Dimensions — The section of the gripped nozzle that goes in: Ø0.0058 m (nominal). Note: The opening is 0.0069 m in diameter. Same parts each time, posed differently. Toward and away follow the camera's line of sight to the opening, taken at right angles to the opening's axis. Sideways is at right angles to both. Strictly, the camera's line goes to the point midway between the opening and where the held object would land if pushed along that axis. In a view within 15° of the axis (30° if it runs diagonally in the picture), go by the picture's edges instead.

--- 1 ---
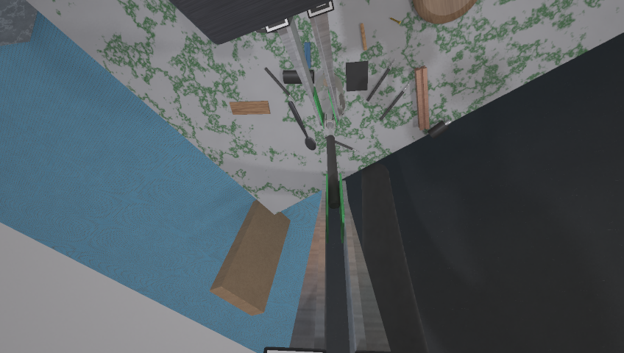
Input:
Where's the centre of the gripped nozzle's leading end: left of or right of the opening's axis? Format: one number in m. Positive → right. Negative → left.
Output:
0.000
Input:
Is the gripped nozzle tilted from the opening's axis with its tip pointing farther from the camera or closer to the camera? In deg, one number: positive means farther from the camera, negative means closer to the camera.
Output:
0.0
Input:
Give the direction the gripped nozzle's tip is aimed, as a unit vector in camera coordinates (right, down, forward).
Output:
[0.03, -0.61, 0.79]

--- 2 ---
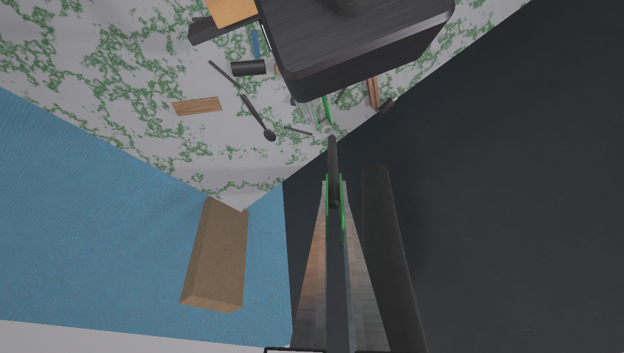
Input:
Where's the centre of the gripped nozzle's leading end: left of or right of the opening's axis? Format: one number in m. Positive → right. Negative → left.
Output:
+0.005
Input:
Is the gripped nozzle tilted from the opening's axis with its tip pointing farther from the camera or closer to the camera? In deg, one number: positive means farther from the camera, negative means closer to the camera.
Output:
+12.6
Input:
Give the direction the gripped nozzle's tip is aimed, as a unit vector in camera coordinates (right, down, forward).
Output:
[0.05, -0.61, 0.79]

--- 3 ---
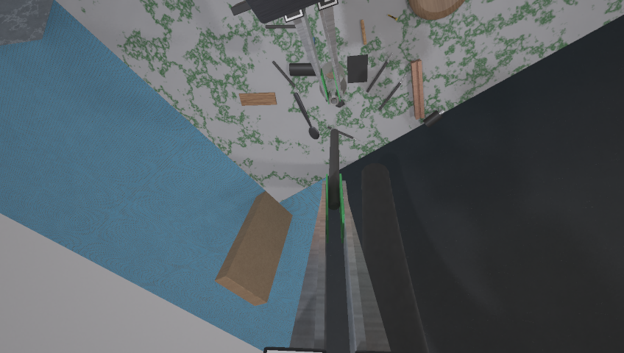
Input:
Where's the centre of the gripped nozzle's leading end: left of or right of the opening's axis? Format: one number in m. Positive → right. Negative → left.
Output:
0.000
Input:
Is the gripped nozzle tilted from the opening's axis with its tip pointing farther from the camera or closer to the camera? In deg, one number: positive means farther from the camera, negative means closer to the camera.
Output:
-4.9
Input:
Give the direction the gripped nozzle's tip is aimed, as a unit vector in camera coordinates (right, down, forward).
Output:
[0.08, -0.68, 0.73]

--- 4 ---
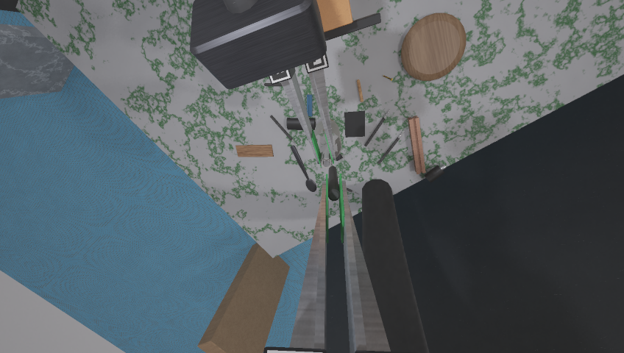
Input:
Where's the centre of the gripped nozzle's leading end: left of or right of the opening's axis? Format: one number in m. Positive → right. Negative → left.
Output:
+0.006
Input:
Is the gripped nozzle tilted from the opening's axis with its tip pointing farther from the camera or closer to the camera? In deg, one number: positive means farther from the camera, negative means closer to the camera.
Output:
+14.7
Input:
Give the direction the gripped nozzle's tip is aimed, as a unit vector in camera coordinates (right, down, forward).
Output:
[0.07, -0.21, 0.98]

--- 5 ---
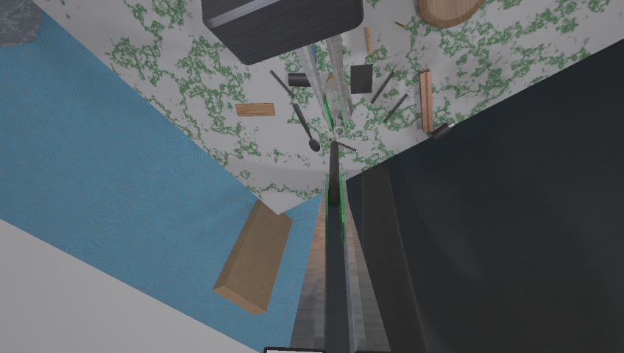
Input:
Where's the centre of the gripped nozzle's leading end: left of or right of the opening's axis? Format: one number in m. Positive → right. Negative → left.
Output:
-0.004
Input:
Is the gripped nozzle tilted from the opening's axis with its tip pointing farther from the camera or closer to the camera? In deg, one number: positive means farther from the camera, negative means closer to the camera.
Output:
+5.3
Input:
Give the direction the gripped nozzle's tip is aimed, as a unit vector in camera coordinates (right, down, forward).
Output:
[0.08, -0.54, 0.84]

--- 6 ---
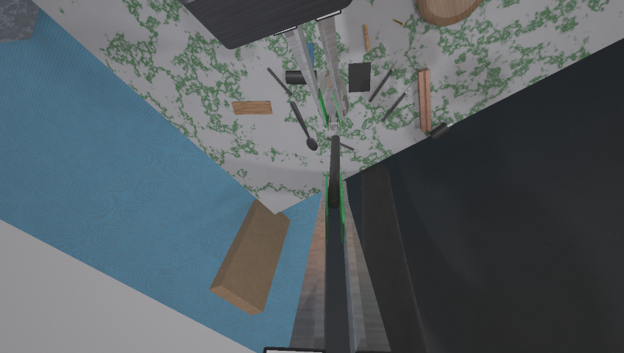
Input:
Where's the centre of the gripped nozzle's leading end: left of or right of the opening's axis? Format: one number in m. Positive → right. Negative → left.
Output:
+0.002
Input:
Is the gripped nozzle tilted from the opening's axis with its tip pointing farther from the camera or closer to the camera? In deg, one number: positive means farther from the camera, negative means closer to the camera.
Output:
+0.3
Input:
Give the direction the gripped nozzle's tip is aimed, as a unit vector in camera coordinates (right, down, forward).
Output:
[0.09, -0.61, 0.79]

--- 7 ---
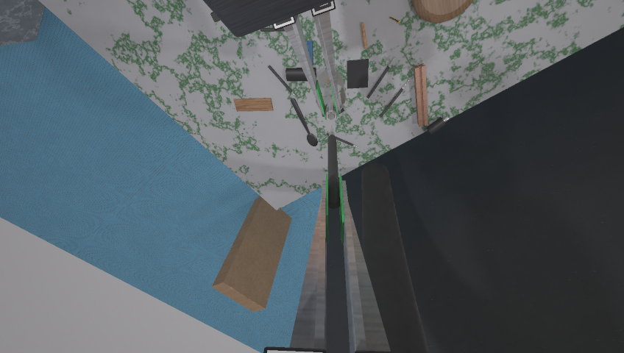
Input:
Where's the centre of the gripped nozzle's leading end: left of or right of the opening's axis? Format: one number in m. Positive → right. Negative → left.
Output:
0.000
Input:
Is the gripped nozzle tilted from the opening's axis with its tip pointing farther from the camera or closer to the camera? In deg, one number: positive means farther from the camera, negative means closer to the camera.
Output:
0.0
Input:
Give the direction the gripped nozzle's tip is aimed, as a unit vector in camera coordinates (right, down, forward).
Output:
[0.05, -0.61, 0.79]

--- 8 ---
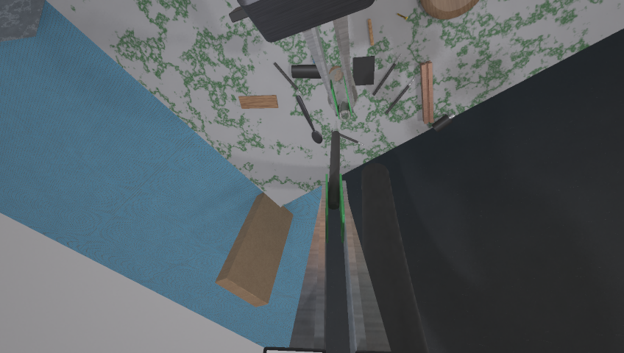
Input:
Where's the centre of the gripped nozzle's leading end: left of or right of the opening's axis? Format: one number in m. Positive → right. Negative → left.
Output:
-0.009
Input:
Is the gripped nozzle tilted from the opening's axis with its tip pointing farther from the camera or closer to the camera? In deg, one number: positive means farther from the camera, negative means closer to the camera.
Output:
-2.0
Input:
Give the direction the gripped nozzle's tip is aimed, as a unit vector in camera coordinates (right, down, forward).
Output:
[0.09, -0.65, 0.75]
